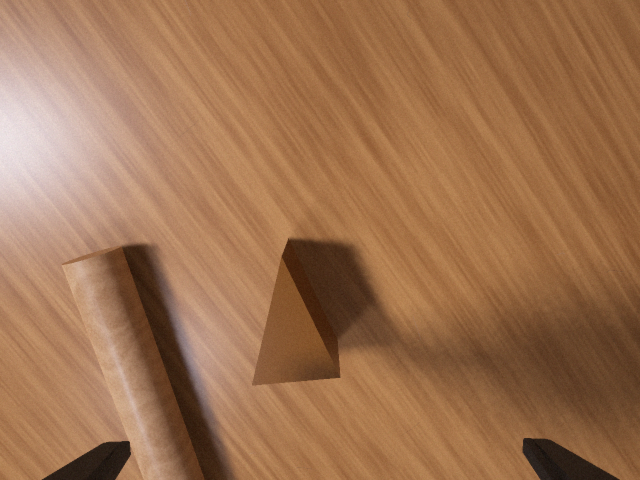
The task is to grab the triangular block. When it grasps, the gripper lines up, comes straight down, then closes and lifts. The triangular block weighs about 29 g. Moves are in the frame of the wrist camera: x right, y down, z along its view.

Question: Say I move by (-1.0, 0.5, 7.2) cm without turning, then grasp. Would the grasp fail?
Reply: Yes
